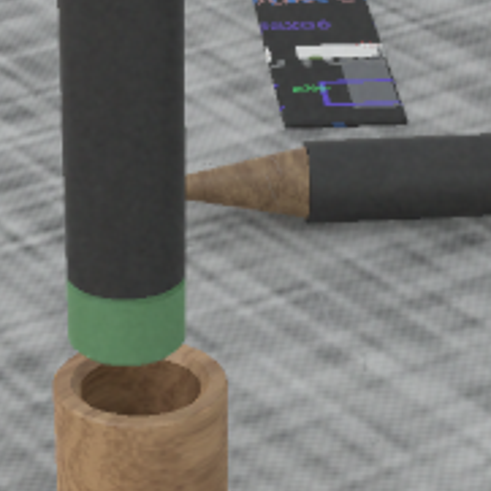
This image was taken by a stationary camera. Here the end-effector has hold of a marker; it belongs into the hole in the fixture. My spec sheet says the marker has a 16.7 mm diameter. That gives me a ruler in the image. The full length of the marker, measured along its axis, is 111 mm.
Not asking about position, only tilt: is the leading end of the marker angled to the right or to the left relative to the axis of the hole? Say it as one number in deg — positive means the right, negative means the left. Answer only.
-0.4

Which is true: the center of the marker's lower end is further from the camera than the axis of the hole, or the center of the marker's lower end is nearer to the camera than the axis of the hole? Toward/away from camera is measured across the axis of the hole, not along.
Nearer

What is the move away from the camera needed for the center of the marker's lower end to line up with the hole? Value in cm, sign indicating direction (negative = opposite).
0.5

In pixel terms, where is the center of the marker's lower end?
(127, 341)

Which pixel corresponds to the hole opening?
(140, 380)

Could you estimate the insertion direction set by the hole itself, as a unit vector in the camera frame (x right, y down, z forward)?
[0.00, 0.83, 0.55]

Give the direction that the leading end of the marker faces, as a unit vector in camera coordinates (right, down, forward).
[-0.01, 0.84, 0.55]

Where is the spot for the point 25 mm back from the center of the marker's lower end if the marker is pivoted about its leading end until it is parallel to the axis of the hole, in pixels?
(123, 181)

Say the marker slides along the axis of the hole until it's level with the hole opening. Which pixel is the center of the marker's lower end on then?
(128, 398)
